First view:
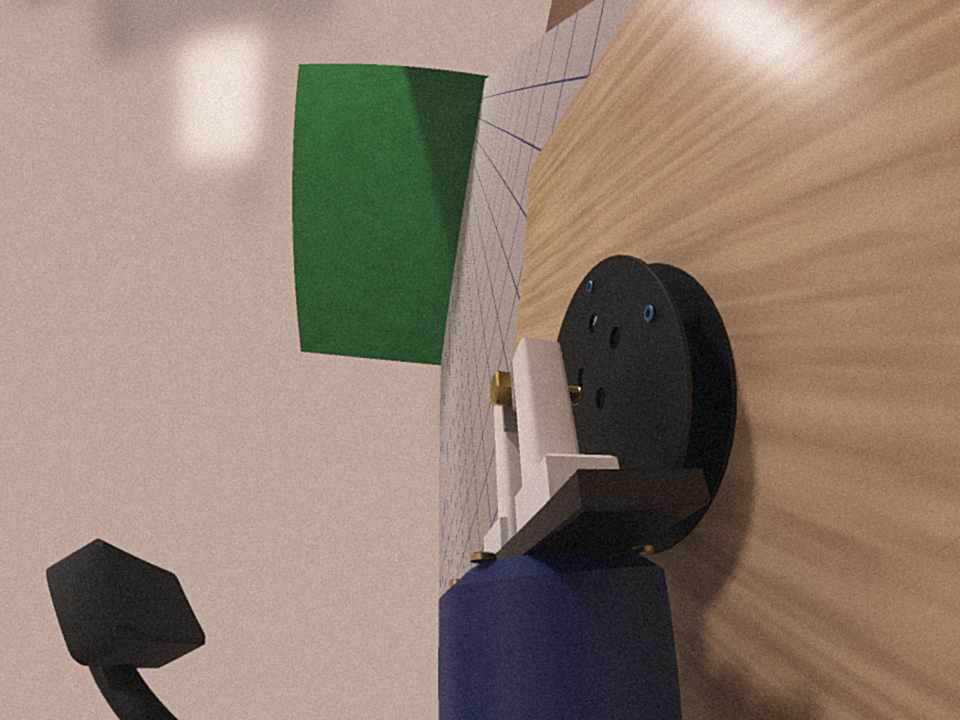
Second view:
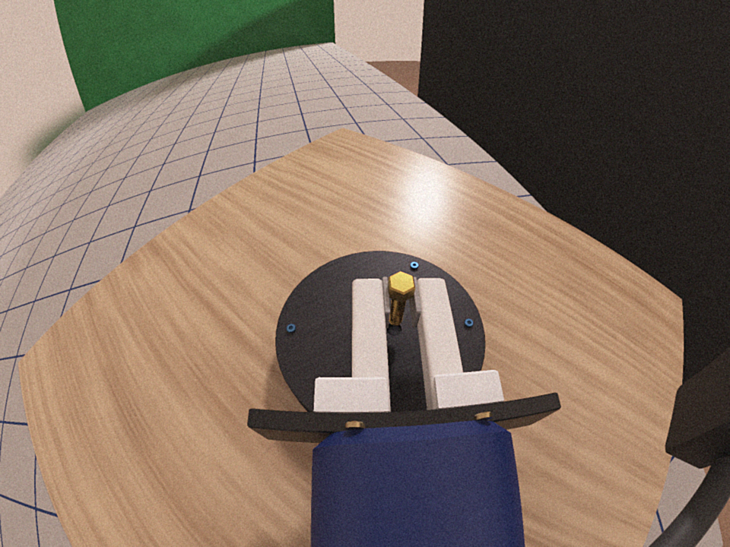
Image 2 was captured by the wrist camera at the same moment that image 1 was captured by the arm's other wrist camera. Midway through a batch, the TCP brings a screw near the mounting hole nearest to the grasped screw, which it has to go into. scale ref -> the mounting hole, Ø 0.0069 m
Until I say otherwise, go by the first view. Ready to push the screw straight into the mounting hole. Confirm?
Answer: Yes. It's lined up and straight, so push it straight in.
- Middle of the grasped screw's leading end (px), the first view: [577, 395]
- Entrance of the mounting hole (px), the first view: [600, 398]
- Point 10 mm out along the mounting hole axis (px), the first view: [570, 395]
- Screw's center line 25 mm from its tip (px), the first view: [498, 388]
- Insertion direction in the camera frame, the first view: [0.98, 0.10, 0.14]
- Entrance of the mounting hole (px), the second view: [394, 329]
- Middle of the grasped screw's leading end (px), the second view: [395, 319]
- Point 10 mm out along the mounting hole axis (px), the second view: [395, 317]
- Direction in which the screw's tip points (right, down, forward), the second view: [-0.01, 0.64, 0.77]
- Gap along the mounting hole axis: 7.7 mm
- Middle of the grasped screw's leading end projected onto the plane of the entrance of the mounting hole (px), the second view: [394, 328]
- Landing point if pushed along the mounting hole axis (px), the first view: [600, 397]
